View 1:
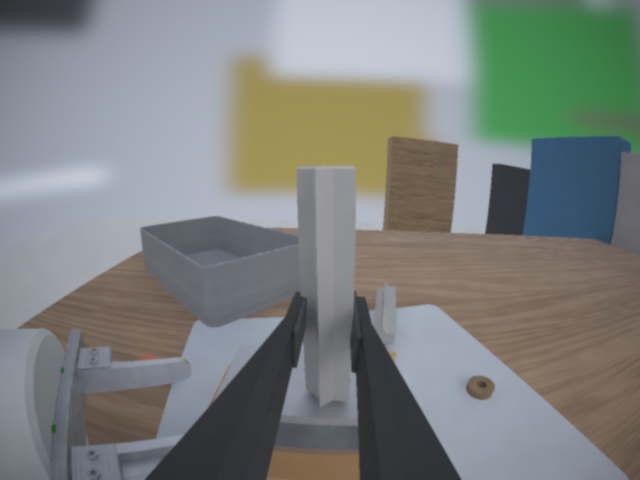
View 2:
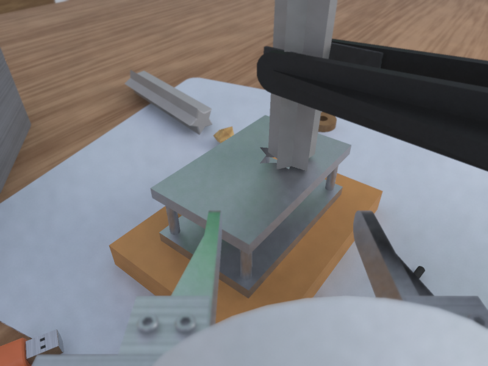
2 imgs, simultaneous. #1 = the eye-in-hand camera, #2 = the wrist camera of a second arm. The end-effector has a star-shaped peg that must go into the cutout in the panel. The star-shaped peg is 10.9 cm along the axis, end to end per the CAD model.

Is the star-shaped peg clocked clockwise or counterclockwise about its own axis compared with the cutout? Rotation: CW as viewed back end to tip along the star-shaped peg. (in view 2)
counterclockwise
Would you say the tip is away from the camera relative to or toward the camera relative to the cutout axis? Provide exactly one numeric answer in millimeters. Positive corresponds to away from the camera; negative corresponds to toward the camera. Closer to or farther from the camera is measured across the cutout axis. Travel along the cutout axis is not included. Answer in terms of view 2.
-4
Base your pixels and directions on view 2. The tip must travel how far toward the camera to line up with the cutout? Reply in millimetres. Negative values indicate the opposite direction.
-4
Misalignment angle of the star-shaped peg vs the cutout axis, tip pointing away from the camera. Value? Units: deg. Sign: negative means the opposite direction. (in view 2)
3
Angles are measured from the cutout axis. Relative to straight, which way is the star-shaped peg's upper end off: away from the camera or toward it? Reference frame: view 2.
Its upper end is off toward the camera.
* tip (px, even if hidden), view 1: (329, 392)
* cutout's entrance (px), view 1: (329, 384)
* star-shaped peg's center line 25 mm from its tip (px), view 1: (329, 356)
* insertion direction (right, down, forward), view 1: [-0.03, 0.97, 0.25]
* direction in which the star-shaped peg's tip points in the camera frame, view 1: [0.02, 0.96, 0.27]
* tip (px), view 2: (291, 159)
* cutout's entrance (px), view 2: (279, 155)
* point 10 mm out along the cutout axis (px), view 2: (281, 138)
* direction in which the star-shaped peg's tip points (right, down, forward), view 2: [0.01, 0.76, 0.65]
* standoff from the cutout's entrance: 1 mm
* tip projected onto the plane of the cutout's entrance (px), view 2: (291, 160)
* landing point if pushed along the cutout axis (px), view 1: (329, 393)
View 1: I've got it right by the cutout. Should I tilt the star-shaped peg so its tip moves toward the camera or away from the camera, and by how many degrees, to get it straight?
Tip toward the camera, 2°
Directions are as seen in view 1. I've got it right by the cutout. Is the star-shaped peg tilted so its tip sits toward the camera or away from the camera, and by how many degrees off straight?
Tip away from the camera, 2°
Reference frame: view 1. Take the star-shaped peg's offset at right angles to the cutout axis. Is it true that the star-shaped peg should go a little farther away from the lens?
Yes
